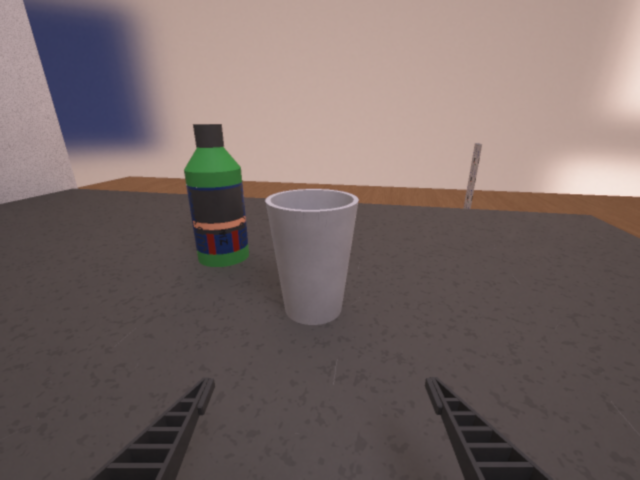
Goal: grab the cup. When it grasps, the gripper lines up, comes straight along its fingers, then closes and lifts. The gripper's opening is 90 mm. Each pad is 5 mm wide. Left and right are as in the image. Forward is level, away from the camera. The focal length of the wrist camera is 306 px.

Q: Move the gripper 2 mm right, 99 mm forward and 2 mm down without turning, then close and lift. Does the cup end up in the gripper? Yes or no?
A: No

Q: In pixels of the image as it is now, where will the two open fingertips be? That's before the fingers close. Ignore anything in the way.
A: (261, 276) and (384, 275)

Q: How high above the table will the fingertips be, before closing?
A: 44 mm

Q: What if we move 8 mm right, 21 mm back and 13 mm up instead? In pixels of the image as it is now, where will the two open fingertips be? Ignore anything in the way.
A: (214, 399) and (471, 399)

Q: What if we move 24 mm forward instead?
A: (230, 343) and (409, 343)

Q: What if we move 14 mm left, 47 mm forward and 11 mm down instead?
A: (219, 332) and (372, 332)

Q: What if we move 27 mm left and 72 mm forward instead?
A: (209, 293) and (348, 293)
